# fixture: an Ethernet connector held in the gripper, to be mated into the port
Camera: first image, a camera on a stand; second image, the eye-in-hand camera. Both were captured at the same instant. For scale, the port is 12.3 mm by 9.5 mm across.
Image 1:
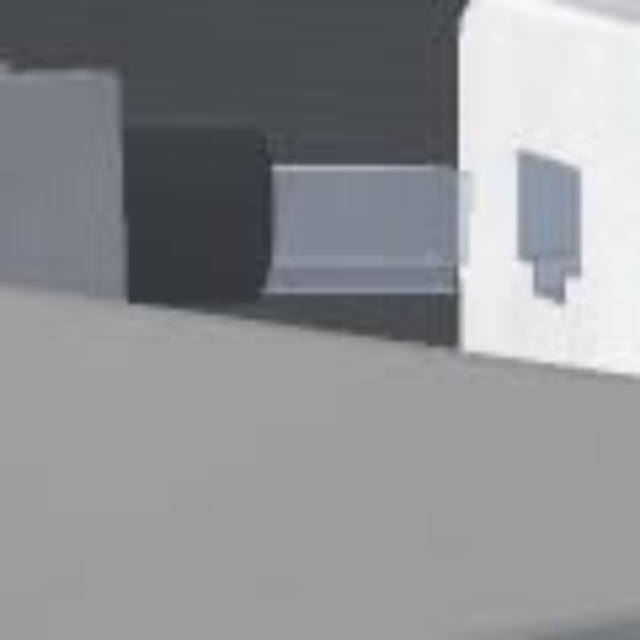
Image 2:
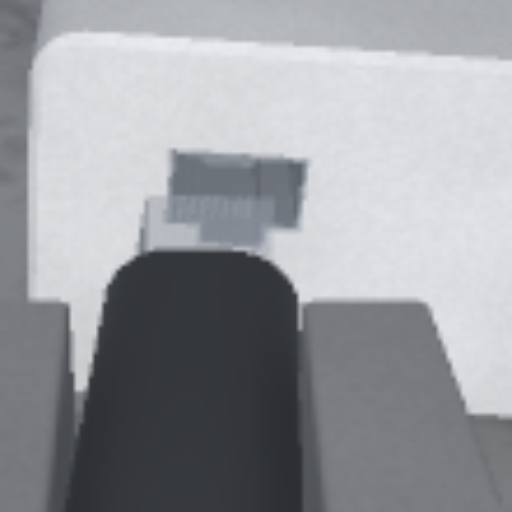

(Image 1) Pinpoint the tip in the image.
[448, 214]

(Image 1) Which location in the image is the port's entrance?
[548, 213]

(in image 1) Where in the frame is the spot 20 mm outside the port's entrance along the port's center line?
[283, 228]

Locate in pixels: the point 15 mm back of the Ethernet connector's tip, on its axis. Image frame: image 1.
[246, 214]

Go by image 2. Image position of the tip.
[209, 226]

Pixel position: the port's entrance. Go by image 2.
[236, 191]

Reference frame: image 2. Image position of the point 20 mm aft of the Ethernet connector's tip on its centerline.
[198, 346]

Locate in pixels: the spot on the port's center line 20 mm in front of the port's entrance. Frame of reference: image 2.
[242, 312]

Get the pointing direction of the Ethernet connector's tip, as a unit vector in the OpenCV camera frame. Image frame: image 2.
[0.06, -0.57, 0.82]

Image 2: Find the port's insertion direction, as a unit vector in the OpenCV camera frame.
[0.00, -0.61, 0.79]

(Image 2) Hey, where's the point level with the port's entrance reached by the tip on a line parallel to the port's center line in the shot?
[208, 189]

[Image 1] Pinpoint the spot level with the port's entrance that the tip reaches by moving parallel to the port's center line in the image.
[535, 209]

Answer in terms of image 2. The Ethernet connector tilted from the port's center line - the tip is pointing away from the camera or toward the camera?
Away

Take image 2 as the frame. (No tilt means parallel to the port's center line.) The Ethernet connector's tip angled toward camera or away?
away

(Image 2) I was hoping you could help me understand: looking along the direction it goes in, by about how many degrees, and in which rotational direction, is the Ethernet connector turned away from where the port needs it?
4.2° counterclockwise

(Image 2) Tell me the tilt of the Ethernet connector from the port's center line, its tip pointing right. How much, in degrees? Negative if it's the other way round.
3.1

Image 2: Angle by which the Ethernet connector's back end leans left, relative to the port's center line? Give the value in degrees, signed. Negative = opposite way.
3.1

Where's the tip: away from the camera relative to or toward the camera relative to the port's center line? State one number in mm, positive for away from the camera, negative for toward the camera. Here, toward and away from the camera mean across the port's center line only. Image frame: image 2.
-0.3

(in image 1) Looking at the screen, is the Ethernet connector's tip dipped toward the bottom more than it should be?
Yes
